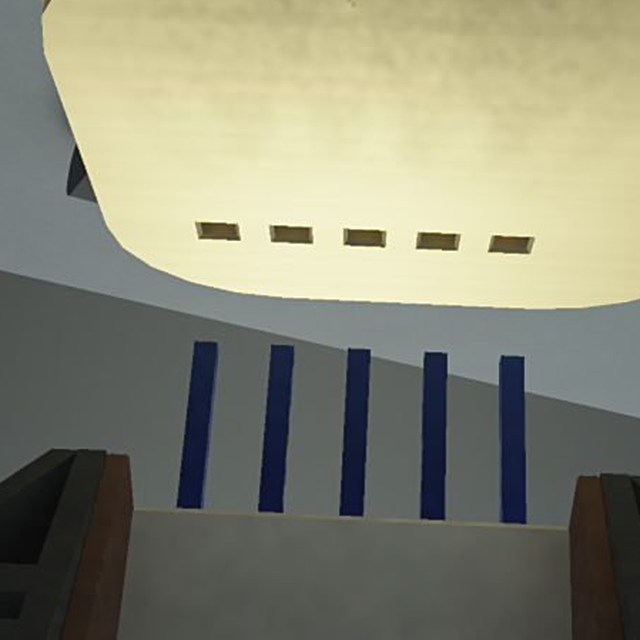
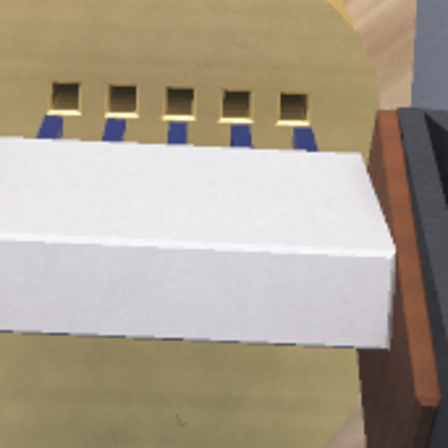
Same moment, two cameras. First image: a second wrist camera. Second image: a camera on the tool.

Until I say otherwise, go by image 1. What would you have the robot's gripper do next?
It's lined up and straight, so guide it straight in.
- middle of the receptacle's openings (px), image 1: (364, 238)
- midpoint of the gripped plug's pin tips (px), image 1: (359, 352)
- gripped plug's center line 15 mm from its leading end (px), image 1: (348, 586)
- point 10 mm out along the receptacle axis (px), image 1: (358, 377)
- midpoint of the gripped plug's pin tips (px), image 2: (178, 130)
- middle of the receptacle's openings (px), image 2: (179, 103)
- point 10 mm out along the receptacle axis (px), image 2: (177, 143)
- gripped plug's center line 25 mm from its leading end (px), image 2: (170, 272)
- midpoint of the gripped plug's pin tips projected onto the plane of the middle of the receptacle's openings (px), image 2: (179, 98)
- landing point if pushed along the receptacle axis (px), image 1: (364, 240)
